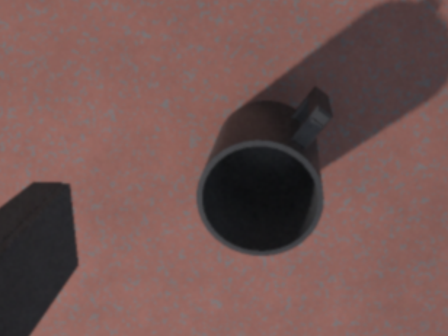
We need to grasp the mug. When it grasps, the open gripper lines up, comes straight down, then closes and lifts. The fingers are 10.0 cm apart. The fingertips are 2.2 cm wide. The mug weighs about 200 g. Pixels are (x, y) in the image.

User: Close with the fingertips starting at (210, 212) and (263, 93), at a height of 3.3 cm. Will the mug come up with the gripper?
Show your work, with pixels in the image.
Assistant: Way in: clear.
The fingers overlap it by 4.7 cm from their tips.
Width at the pads: 7.4 cm
Once gripped, the pads press on it about 20° from head-on.
Weight: about 200 g
Center of mass: (269, 161), 2.5 cm horizontally from the middle of where it's gripped
The pads can hold that.
Answer: Yes
